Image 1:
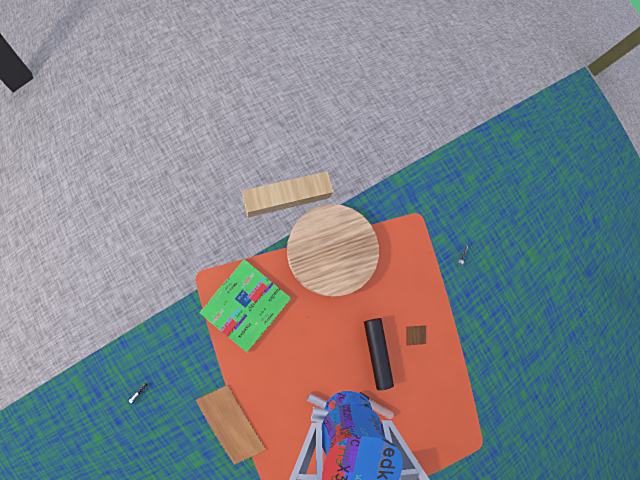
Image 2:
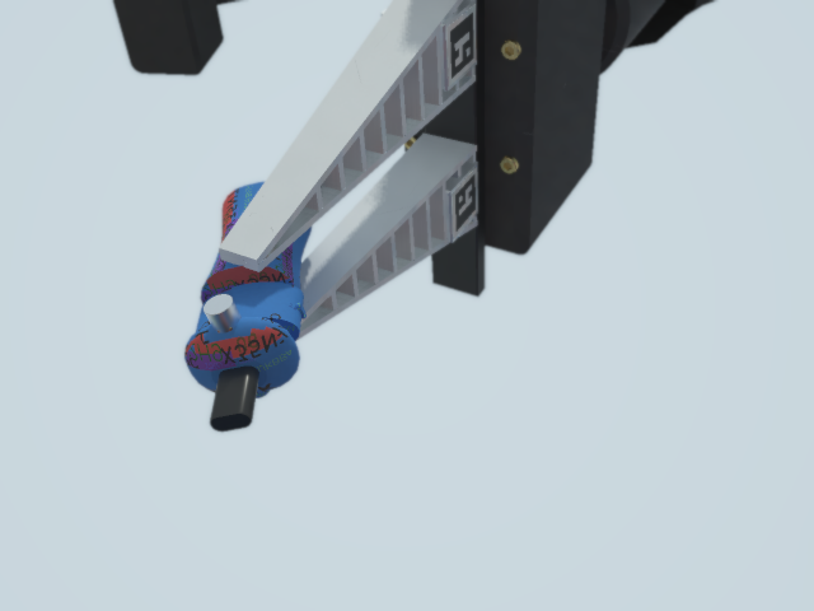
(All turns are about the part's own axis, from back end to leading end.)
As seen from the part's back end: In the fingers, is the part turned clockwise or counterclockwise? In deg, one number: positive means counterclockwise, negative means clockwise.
-11
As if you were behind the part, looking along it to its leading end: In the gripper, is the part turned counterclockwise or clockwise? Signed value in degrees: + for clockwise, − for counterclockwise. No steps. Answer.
11
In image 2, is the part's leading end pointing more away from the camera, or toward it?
toward
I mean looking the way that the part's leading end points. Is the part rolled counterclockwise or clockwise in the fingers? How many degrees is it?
clockwise, 11°
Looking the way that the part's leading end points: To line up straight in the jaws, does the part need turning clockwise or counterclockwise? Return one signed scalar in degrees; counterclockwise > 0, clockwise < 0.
11
